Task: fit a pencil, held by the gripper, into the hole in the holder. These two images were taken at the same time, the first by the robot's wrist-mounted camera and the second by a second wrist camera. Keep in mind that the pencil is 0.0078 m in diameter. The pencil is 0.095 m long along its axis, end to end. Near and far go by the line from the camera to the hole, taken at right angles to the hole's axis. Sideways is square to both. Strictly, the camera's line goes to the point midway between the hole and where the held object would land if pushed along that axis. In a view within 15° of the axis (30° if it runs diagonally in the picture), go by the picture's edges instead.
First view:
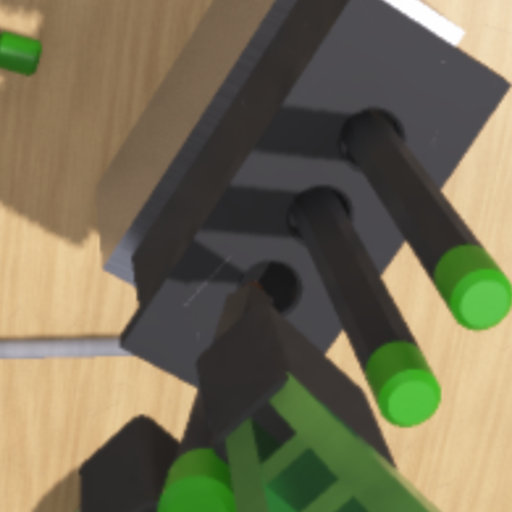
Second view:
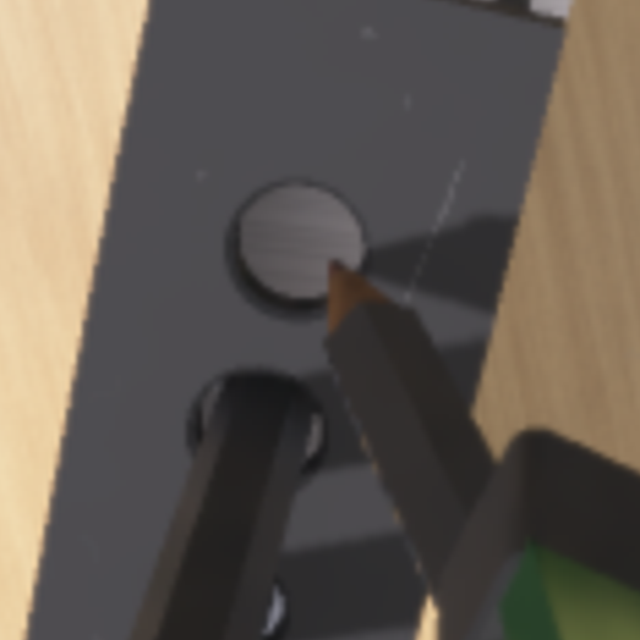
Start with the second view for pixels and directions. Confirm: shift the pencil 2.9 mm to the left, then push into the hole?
No. Swing the pencil's rear end 15° to the left, pivoting on its leading end. Then make that move, and push it straight in.
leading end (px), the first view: (255, 282)
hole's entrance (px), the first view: (269, 290)
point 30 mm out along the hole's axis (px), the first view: (299, 377)
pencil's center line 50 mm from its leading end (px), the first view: (232, 376)
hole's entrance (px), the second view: (297, 251)
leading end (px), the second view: (334, 263)
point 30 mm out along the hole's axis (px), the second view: (257, 370)
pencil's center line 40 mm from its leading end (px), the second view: (445, 490)
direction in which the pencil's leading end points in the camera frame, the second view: [-0.24, -0.46, 0.85]
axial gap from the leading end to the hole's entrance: 0.3 mm
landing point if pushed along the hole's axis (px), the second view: (334, 262)
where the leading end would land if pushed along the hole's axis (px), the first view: (255, 281)
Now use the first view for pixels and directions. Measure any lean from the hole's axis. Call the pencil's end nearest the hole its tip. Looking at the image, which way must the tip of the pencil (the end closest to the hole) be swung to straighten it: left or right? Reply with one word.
left
